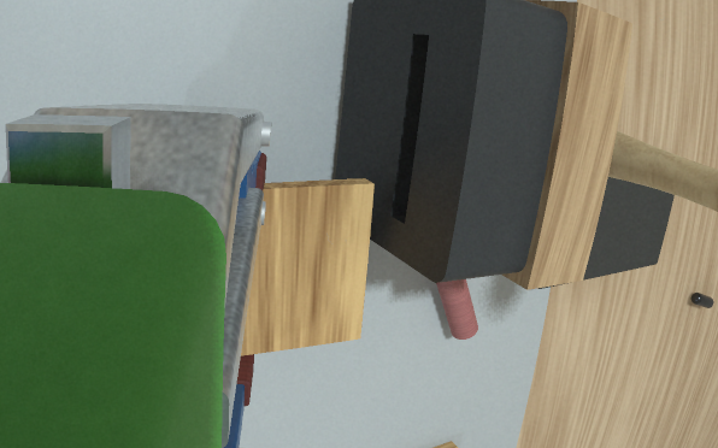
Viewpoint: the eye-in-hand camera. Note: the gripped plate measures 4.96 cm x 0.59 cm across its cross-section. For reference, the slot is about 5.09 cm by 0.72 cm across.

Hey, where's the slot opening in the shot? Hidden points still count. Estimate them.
[409, 129]
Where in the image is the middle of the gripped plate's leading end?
[363, 261]
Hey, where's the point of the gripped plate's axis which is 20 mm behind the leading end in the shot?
[299, 268]
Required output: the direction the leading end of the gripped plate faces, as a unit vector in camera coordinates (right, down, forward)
[0.95, -0.09, 0.30]
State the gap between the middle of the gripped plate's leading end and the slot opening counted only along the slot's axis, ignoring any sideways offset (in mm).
3.0
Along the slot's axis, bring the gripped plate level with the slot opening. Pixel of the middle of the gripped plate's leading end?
[372, 261]
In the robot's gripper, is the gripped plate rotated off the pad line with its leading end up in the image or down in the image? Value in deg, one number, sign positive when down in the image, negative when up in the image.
-3
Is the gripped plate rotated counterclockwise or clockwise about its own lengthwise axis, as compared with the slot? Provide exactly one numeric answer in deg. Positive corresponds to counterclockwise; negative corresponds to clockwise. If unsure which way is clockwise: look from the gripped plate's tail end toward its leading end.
0
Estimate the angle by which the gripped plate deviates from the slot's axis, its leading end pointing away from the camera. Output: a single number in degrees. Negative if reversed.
-6
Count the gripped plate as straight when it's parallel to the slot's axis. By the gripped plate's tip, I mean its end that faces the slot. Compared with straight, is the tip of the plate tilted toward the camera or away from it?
The tip is tilted 6° toward the camera.
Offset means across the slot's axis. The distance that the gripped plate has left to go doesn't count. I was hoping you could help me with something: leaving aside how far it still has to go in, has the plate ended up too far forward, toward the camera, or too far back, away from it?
back
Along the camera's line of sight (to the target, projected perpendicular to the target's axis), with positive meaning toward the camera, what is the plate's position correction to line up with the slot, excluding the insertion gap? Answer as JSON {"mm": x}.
{"mm": 21.6}
